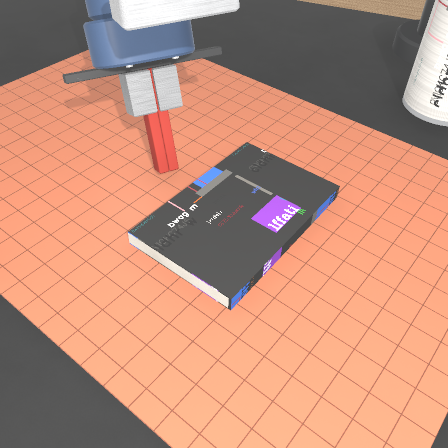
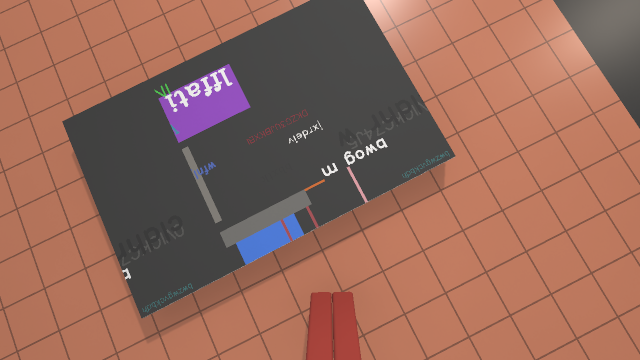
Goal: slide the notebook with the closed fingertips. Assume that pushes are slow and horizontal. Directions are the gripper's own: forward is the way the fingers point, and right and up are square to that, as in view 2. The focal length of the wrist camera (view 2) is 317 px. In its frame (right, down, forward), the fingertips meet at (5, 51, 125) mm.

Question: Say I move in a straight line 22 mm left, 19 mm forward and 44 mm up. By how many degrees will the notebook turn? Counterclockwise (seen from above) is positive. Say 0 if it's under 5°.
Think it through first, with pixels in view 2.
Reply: The push goes from (332, 307) to (276, 189).
In view 2, it goes mostly up.
The center of mass is at (256, 141).
The push's line passes through the center of mass.
Pushing up, through the center of mass, slides it with almost no turn.
Answer: 0

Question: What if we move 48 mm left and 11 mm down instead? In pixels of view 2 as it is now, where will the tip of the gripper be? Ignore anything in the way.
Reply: (214, 333)

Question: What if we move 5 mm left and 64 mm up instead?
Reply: (312, 146)
